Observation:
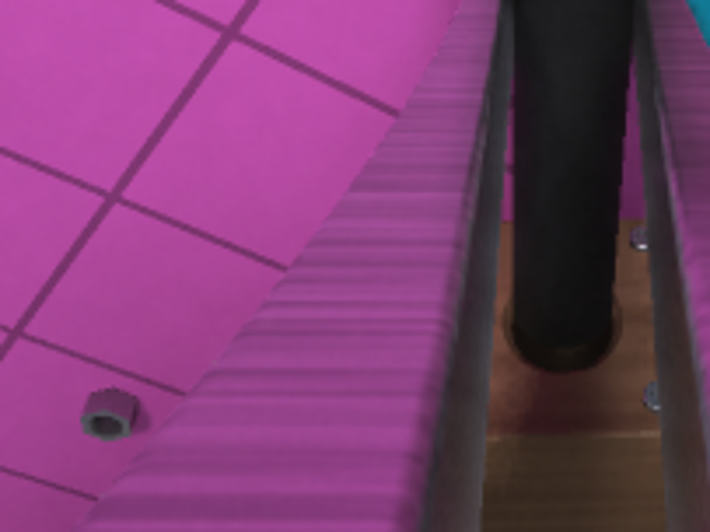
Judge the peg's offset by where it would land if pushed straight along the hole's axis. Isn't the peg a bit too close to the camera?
No
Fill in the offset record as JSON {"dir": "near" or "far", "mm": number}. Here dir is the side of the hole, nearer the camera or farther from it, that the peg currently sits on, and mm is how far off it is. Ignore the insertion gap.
{"dir": "far", "mm": 1.0}
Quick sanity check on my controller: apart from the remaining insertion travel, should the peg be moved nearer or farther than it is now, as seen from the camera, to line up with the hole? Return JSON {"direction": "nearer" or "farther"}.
{"direction": "nearer"}
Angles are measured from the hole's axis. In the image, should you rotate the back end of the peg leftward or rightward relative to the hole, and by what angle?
Leftward, 2°
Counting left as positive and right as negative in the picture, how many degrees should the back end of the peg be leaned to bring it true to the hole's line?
2°
